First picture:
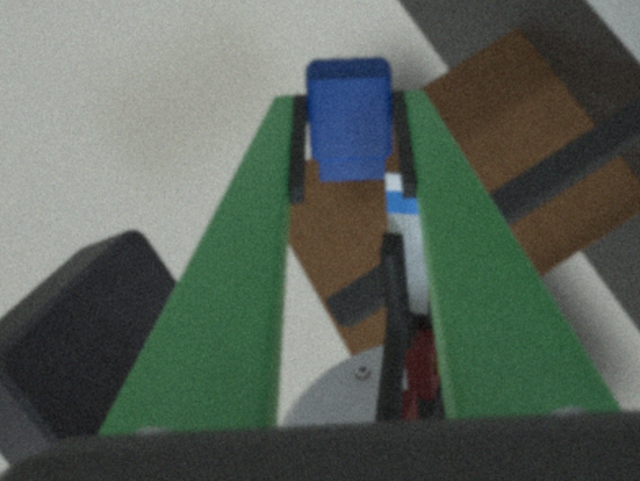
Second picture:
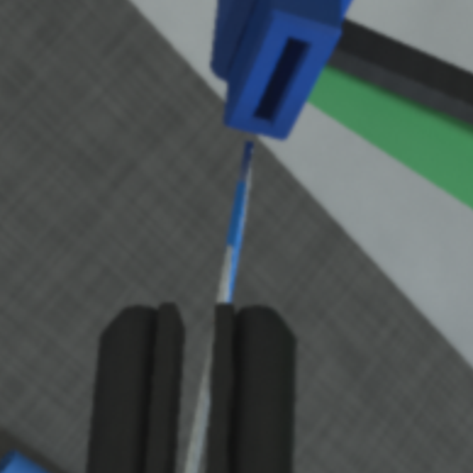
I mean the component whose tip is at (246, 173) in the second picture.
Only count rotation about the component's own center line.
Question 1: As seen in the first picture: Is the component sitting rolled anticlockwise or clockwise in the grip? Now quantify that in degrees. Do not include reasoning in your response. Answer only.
Anticlockwise, 8 deg
